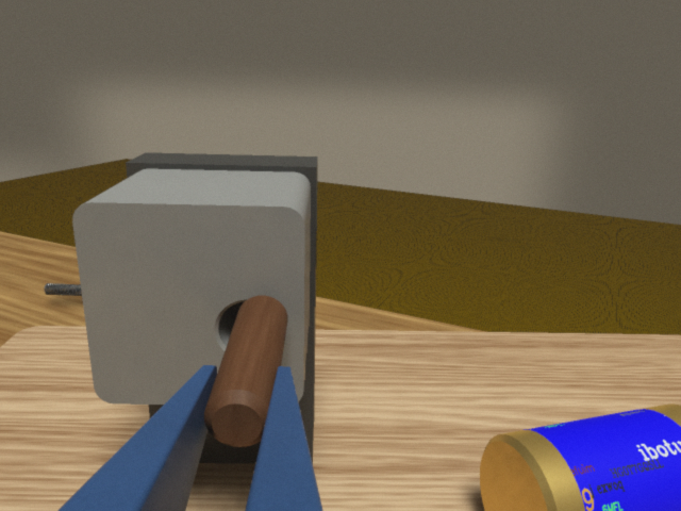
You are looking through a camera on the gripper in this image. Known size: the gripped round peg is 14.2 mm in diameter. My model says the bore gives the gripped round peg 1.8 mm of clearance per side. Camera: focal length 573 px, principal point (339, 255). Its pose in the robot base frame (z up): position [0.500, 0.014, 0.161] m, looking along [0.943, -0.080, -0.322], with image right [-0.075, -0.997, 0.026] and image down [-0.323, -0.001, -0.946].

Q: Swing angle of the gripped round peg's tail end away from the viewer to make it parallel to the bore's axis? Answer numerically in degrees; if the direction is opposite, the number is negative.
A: -1
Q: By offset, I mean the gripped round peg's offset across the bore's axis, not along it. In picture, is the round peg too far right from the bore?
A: Yes
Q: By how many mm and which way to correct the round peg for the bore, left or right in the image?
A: 3 mm left
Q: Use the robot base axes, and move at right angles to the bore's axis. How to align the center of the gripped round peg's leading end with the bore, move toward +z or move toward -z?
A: -z
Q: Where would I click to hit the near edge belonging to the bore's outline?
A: (256, 304)
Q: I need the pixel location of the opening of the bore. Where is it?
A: (248, 331)
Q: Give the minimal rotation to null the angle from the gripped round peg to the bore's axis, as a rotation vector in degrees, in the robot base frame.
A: [0, 2, 0]
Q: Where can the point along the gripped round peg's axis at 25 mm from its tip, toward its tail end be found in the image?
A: (252, 360)
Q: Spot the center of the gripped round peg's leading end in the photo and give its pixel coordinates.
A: (263, 315)
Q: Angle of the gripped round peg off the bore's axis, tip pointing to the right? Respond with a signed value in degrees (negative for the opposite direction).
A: 0
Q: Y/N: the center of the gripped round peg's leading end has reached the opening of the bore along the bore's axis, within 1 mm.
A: yes
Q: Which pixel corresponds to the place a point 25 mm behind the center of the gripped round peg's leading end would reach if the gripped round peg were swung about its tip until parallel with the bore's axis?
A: (252, 358)
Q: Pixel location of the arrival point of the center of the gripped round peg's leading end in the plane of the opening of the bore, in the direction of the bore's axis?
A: (263, 314)
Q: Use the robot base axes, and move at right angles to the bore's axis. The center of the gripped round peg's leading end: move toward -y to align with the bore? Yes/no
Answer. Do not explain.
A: no
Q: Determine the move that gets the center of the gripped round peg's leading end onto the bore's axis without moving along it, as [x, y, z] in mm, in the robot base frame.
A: [0.3, 4.4, -5.3]
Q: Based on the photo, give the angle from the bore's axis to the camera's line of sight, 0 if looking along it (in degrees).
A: 27
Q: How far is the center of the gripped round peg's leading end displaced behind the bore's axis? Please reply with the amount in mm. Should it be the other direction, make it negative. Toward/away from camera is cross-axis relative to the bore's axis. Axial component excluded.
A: -6
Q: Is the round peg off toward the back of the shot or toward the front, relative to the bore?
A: Toward the front
